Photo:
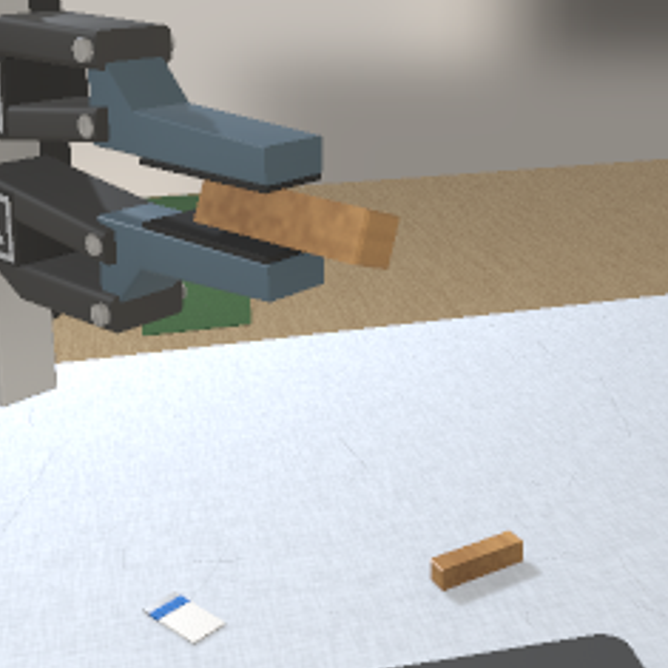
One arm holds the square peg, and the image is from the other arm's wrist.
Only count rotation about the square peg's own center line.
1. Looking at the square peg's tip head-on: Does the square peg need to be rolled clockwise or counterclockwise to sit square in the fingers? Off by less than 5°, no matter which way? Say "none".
counterclockwise

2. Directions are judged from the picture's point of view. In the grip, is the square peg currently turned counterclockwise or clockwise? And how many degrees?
clockwise, 20°

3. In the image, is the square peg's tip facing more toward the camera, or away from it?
toward

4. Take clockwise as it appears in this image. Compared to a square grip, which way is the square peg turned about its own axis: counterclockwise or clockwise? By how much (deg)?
clockwise, 20°

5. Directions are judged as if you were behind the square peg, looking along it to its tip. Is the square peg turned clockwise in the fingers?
no
